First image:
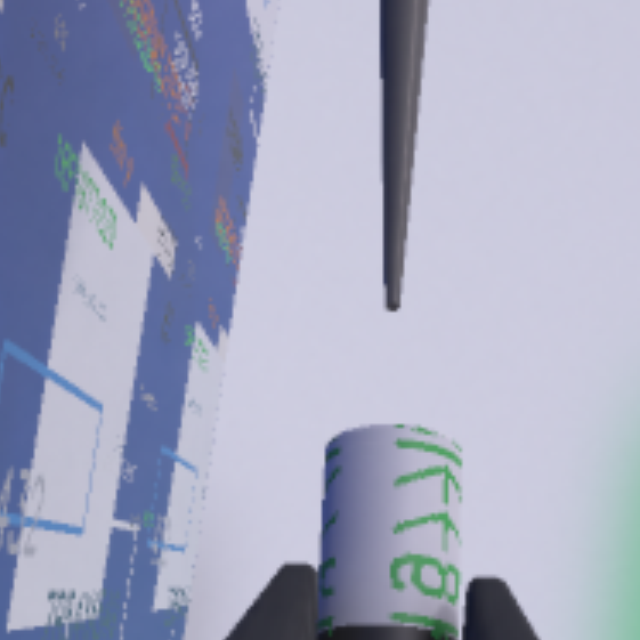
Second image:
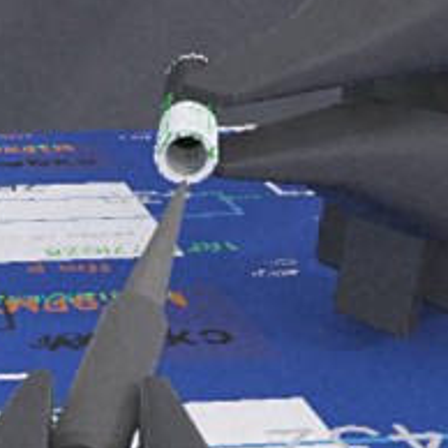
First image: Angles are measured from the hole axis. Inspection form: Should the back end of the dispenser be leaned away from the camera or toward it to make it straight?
The back end should be leaned 6° toward the camera.

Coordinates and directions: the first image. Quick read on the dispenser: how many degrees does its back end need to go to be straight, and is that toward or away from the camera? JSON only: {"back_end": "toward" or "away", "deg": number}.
{"back_end": "toward", "deg": 6}

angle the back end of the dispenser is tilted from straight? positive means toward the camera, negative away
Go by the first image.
-6°
